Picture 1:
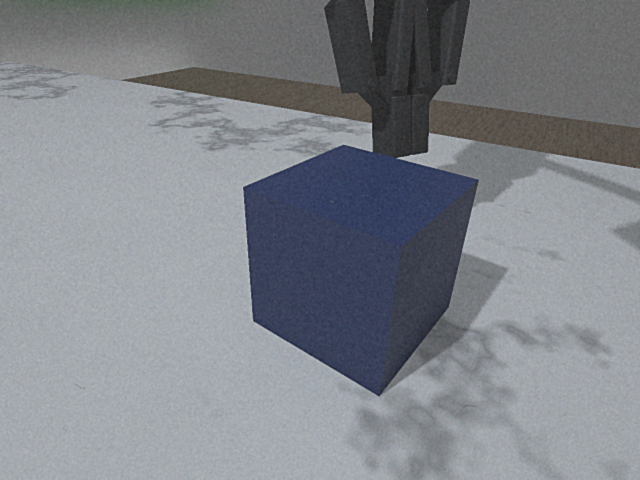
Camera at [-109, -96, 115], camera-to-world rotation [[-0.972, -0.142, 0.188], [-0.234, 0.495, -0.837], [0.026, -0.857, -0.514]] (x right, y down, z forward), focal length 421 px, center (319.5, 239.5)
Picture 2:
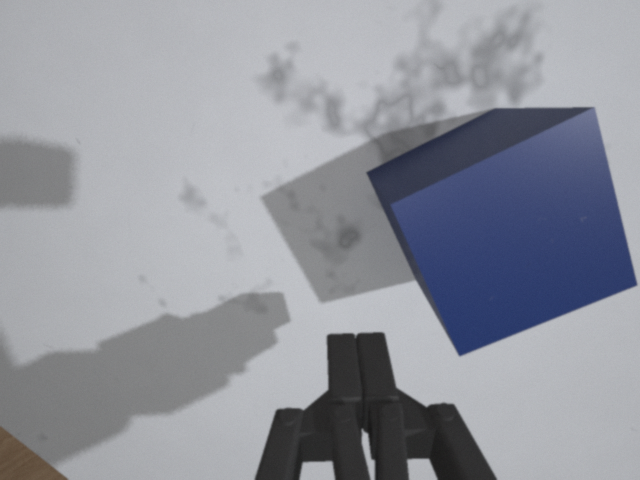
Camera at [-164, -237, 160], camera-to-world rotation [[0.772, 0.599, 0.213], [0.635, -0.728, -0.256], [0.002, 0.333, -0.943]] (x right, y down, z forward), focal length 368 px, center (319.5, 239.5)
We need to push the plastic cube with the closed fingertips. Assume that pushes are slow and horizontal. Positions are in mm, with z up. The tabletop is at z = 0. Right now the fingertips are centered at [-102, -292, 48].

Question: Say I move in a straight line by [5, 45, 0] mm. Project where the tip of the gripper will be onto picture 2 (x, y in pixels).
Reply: [455, 269]

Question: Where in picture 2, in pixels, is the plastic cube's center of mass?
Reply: [478, 219]

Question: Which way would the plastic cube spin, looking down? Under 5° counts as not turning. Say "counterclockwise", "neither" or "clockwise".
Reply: neither

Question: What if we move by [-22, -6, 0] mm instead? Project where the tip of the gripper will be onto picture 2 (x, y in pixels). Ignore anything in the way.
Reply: [295, 326]

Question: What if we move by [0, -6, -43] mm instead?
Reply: [338, 302]
